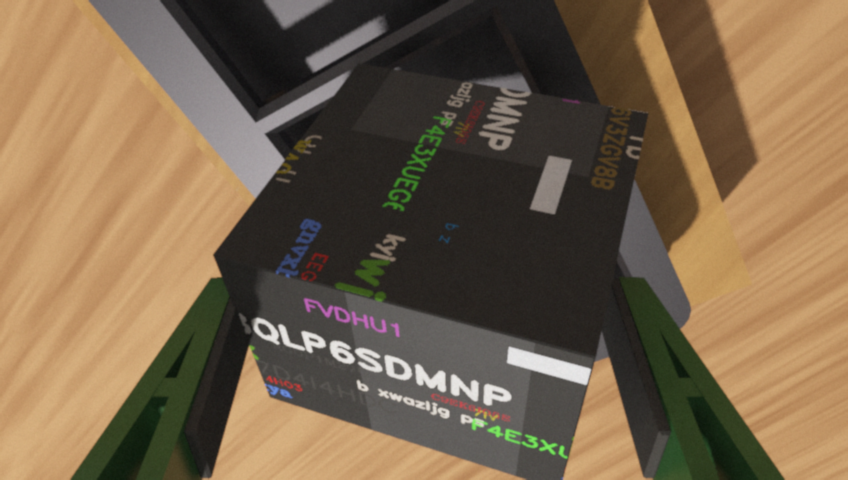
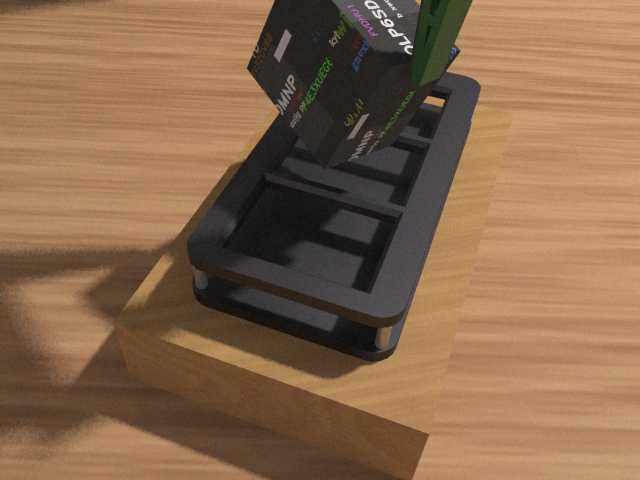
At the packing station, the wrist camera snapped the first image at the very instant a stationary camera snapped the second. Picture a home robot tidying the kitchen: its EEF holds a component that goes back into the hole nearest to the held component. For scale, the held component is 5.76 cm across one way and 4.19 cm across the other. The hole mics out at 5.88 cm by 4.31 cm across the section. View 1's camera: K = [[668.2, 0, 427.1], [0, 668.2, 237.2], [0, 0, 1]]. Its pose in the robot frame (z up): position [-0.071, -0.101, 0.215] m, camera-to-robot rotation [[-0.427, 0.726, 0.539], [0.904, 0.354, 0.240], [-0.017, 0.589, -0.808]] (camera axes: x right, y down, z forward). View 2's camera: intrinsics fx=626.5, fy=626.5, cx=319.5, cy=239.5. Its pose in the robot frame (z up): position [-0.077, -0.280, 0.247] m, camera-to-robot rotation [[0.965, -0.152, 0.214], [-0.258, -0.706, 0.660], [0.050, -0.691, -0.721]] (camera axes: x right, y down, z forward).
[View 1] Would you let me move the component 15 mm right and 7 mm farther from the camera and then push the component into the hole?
Not yet. That move goes the wrong way. Tilt the component's tail end 19° right and 10° closer to the camera, pivoting on its leading end. Roll it 30° counterclockwise, as seen from its tail end. Shift the component 15 mm left and 7 mm farther from the camera. Then guide it straight in.
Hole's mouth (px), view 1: (424, 153)
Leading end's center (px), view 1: (491, 168)
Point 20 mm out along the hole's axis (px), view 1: (422, 196)
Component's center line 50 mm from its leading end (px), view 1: (410, 355)
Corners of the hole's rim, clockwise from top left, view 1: (275, 136), (492, 18), (569, 169), (370, 258)
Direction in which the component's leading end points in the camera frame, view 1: [0.34, -0.69, 0.64]
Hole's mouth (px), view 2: (351, 155)
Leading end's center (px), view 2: (320, 108)
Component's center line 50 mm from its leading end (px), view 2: (372, 15)
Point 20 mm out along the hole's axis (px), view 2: (355, 118)
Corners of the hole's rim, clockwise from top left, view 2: (308, 114), (426, 144), (402, 202), (273, 166)
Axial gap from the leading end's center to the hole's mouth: 20 mm
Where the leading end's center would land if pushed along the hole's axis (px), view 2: (317, 145)
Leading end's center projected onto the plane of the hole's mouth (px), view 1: (486, 126)
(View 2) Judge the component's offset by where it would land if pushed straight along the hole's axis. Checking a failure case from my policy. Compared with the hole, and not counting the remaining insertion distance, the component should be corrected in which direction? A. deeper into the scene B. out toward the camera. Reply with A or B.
B
